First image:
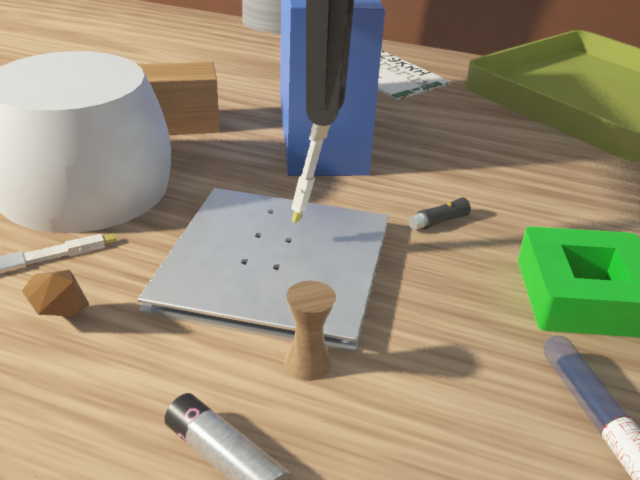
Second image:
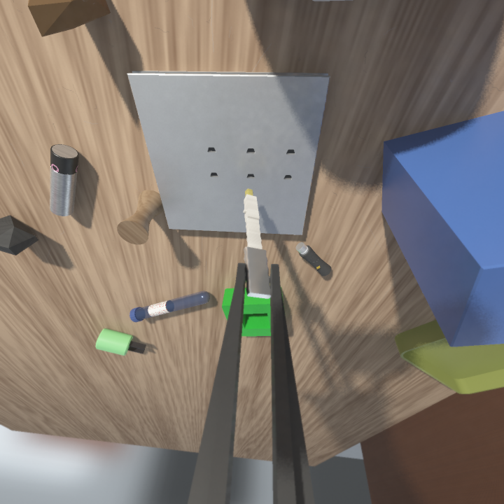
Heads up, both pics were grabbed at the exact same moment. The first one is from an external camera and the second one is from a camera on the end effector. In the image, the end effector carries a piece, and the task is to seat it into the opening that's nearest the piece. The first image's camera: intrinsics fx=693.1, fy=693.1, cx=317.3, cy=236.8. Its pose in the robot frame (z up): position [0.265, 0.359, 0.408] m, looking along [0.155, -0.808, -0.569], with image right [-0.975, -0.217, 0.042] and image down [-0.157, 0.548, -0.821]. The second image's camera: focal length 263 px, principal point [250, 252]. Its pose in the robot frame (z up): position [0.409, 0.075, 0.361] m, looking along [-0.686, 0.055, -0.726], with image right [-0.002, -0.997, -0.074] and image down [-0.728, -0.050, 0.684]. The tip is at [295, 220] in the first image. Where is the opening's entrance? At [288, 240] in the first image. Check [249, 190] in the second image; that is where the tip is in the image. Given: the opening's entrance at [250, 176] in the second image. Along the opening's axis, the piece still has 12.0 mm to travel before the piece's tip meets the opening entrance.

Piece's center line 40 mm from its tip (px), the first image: [315, 145]
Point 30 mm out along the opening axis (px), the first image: [289, 187]
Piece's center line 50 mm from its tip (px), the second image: [256, 260]
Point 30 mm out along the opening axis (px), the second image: [246, 202]
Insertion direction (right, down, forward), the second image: [0.07, -0.68, 0.73]
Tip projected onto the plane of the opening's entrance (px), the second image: [250, 180]
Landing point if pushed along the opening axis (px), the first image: [294, 241]

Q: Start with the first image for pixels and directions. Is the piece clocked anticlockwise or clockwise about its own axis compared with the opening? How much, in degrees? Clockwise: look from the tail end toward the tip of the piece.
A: Can't tell exactly from this view: somewhere between 48.0 degrees clockwise and 17.0 degrees clockwise. I'd look again from closer, or from another side.

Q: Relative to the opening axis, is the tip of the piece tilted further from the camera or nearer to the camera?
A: Nearer

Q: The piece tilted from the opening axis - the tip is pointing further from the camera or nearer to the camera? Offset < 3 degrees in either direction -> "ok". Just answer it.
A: Nearer

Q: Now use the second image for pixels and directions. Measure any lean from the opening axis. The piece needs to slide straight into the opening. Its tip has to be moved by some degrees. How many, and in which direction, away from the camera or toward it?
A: 9.5 degrees, away from the camera.

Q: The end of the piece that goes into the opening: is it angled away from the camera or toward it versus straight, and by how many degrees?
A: Toward the camera, 9.5°
